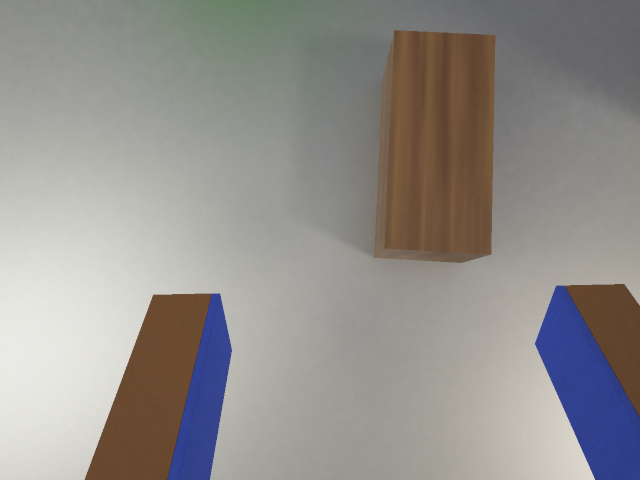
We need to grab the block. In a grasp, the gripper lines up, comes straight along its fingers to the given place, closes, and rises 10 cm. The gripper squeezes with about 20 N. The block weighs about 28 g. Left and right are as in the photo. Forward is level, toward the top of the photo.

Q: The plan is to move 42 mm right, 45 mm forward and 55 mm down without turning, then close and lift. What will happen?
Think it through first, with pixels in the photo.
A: Open fingertips: (408, 161) and (598, 156)
Their height above the table: 12 mm
Way in: a finger hits the block at (421, 242).
Answer: A finger hits the block on the way in.

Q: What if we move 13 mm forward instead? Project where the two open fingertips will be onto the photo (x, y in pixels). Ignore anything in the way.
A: (228, 249) and (540, 242)

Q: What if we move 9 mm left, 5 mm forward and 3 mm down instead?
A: (180, 294) and (485, 287)

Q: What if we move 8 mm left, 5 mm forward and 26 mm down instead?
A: (214, 297) and (457, 291)

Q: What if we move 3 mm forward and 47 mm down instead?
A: (261, 303) and (468, 299)
